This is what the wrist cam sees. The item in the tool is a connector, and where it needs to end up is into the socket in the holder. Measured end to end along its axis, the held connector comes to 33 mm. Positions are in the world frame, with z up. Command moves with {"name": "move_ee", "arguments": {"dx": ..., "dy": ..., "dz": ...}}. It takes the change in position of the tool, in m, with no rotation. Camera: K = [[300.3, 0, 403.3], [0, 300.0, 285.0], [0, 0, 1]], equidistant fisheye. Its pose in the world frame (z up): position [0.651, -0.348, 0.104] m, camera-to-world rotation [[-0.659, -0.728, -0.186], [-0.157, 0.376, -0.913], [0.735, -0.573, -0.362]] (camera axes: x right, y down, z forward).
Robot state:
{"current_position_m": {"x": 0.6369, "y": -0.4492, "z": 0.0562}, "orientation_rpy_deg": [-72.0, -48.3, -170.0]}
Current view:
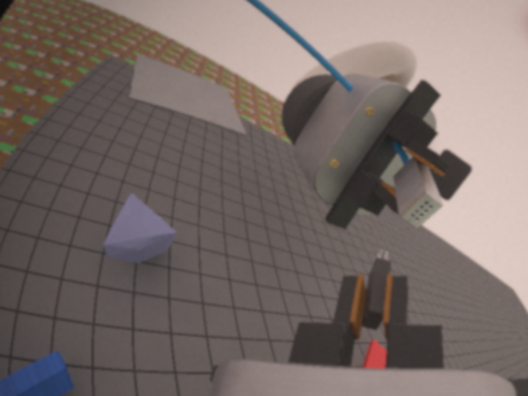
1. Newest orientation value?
[-72.0, -48.3, -170.0]
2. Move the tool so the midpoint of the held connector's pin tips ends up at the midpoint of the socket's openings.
{"name": "move_ee", "arguments": {"dx": 0.0036, "dy": 0.0004, "dz": 0.0257}}
